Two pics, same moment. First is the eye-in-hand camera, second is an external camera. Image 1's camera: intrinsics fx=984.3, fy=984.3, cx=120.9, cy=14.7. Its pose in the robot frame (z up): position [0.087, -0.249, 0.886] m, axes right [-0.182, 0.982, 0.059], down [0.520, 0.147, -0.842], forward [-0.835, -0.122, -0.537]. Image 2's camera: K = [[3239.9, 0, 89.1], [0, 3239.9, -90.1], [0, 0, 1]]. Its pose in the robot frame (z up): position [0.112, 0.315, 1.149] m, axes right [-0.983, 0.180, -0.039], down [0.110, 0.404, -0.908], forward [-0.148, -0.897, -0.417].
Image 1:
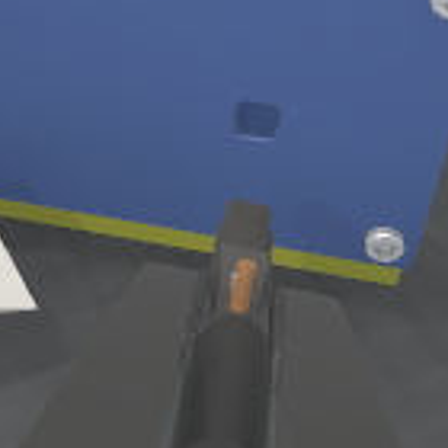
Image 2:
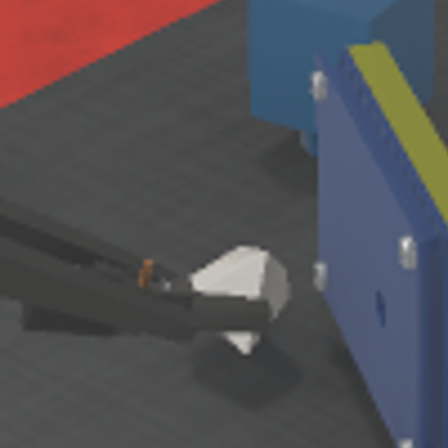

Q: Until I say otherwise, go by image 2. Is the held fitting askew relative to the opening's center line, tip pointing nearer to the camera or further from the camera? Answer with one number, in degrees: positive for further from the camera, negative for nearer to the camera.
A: 6
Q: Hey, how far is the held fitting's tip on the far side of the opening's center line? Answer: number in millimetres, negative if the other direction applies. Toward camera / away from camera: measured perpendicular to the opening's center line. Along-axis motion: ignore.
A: -1
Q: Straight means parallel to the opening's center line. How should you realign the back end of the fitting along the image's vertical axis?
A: Tilt it down
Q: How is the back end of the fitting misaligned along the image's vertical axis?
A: Tilted up
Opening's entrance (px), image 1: (257, 121)
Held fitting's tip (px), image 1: (246, 220)
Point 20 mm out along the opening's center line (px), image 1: (247, 208)
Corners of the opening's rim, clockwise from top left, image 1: (238, 100), (281, 107), (275, 141), (232, 134)
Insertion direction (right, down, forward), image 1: [0.18, -0.52, 0.83]
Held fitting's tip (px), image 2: (267, 317)
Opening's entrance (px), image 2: (380, 308)
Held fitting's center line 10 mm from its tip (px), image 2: (220, 313)
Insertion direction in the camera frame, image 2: [0.98, -0.11, 0.15]
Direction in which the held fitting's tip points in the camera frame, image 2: [0.97, 0.11, 0.22]
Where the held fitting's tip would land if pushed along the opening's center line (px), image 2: (380, 302)
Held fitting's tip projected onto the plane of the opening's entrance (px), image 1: (258, 113)
